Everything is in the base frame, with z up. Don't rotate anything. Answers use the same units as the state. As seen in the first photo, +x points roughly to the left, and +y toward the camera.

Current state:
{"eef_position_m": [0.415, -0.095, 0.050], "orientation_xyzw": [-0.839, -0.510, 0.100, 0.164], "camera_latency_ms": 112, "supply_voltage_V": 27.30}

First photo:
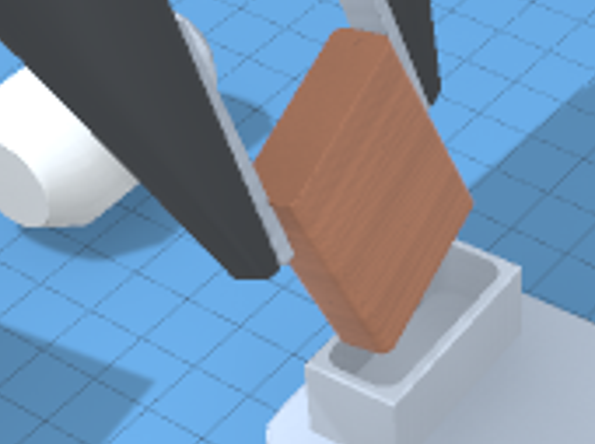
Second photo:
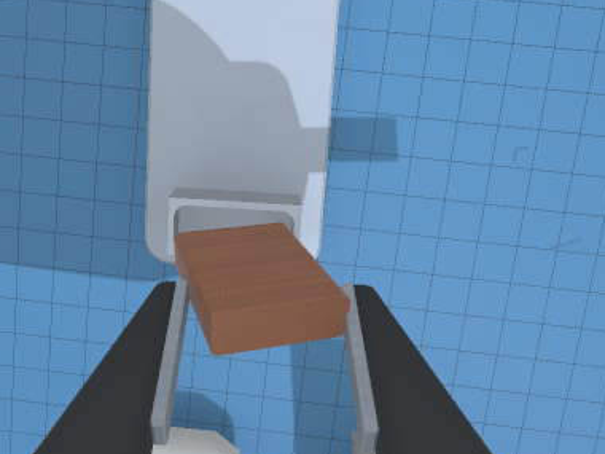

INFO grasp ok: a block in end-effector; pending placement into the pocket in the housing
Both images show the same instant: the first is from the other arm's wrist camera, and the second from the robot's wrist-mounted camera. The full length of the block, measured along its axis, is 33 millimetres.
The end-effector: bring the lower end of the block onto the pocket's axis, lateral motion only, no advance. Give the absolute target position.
[0.414, -0.095, 0.050]
